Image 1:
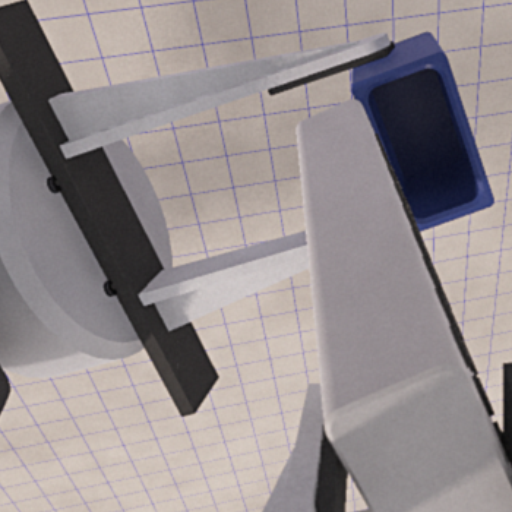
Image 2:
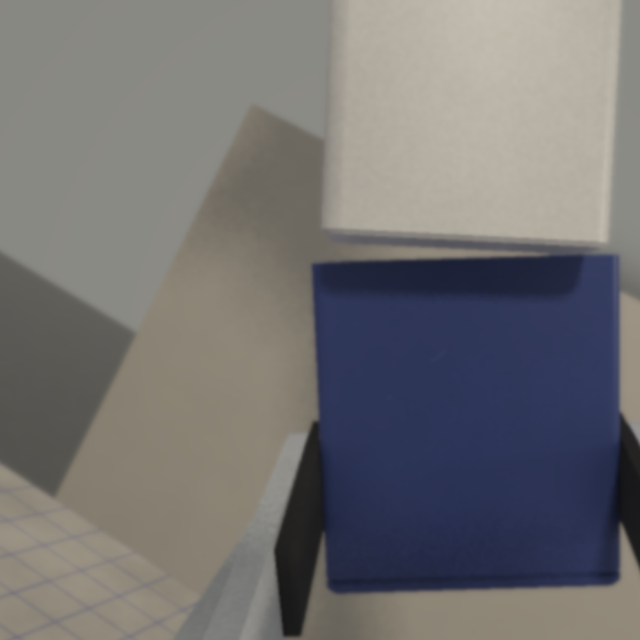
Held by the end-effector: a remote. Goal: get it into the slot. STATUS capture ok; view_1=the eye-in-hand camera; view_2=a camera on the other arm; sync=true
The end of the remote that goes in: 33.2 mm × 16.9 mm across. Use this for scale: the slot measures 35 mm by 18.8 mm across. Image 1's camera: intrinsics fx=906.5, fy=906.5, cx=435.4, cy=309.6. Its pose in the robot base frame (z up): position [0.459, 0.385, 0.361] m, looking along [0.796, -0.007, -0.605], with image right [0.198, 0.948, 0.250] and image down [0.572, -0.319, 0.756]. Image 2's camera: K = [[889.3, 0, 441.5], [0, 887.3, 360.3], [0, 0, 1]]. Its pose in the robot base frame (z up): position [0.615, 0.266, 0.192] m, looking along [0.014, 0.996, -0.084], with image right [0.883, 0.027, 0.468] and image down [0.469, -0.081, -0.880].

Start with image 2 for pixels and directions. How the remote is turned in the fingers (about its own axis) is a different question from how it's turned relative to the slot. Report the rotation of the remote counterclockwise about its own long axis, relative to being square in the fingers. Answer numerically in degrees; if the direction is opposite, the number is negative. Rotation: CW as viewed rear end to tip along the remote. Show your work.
Across its tip, its midline runs from (329, 238) to (590, 251)
Square in the fingers, that would run from (340, 242) to (592, 248)
So it's rolled about 21° counterclockwise
=> 21
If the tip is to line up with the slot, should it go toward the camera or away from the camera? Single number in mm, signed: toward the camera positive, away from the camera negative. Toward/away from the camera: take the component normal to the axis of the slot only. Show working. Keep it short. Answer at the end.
Image 2: tip at (461, 245), slot at (463, 258)
Image 1: tip at (353, 171), slot at (425, 147)
Let g be the gap along the axis, d the offset away from image 2's camera, and s the offset to the right in image 2
s ≈ -0.2 mm
In image 2 it looks 1.6 mm out along the axis: 1.0 g + 0.01 d = 1.6
In image 1 it looks -18.4 mm across the axis (right is positive): 1.0 d + 0.02 s = -18.4
Solving: g = 1.8 mm, d = -18.4 mm
=> -18.4
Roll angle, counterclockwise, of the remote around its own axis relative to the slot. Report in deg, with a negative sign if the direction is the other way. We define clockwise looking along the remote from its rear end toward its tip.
3
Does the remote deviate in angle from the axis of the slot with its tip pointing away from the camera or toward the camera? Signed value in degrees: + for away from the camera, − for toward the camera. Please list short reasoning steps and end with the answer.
Tip at (461, 245)
20 mm back along its center line: (468, 78)
If it were straight, that would be at (456, 76)
The difference has a component of 2.1 px away from the camera
At about 1.6 px/mm, that's 2.1 / 1.6 = 1.3 mm
Its rear end leans asin(1.3 / 20) = 4° that way, so its tip points toward the camera
=> -4
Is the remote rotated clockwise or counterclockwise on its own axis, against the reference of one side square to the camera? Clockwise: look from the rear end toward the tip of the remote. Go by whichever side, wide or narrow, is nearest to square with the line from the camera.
Counterclockwise
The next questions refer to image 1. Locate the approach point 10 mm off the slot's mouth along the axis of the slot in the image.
(428, 156)
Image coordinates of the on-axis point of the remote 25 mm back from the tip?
(362, 205)
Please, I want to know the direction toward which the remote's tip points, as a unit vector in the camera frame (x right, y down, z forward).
[-0.16, -0.43, 0.89]
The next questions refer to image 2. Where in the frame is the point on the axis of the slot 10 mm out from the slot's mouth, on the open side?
(461, 187)
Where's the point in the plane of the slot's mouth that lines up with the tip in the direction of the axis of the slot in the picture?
(461, 259)
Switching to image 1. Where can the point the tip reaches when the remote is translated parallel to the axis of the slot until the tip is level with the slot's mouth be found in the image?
(353, 169)
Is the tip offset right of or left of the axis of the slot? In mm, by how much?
17.6 mm left
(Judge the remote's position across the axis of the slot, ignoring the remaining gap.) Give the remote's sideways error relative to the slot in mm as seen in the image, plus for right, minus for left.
-17.6 mm
